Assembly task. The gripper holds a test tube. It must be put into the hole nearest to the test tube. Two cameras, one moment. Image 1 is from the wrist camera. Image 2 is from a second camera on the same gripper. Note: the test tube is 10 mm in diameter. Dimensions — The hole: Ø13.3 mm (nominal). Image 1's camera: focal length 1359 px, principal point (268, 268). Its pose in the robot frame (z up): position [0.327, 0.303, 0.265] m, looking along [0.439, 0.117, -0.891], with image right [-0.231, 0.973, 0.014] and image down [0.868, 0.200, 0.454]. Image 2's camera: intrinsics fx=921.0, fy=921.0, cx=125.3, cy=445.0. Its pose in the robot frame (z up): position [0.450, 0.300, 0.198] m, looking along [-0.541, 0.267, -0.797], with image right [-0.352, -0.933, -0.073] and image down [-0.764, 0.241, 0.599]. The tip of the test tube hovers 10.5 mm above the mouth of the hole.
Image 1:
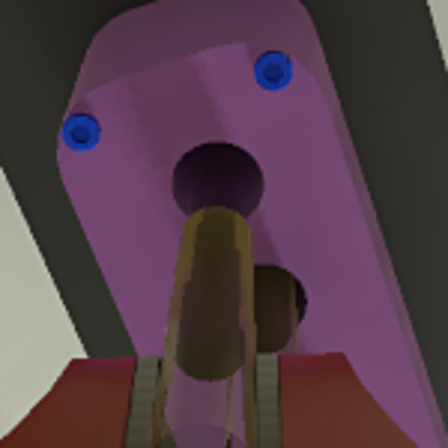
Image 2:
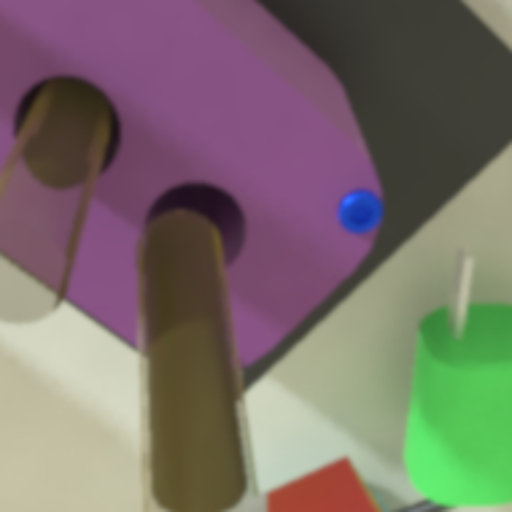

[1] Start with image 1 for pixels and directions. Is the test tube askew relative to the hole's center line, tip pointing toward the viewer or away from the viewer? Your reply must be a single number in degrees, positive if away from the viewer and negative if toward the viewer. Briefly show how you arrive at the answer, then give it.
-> If it were straight, the test tube would be seen about 26° from end-on
It's seen about 17° from end-on
Its back end leans 26 - 17 = 9° toward the viewer, so its tip points away from the viewer
Answer: +9

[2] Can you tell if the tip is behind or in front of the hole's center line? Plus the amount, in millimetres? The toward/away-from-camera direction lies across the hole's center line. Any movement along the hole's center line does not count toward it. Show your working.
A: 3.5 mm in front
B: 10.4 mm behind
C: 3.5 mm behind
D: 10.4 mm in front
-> Image 1: tip at (216, 239), hole at (217, 185)
Image 2: tip at (178, 244), hole at (195, 231)
Let g be the gap along the axis, d the offset away from image 1's camera, and s the offset to the right in image 1
s ≈ 0.2 mm
In image 1 it looks 7.4 mm out along the axis: 0.4 g + 0.92 d = 7.4
In image 2 it looks 1.5 mm out along the axis: 0.4 g - 0.8 d + 0.45 s = 1.5
Solving: g = 10.5 mm, d = 3.5 mm
Answer: C
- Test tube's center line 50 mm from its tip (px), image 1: (207, 384)
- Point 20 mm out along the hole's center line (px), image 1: (214, 246)
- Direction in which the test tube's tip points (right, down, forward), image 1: [-0.02, -0.32, 0.95]
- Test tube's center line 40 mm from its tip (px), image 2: (199, 492)
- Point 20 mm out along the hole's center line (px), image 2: (192, 305)
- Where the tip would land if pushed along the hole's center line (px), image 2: (180, 209)
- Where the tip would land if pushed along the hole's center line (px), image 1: (217, 207)
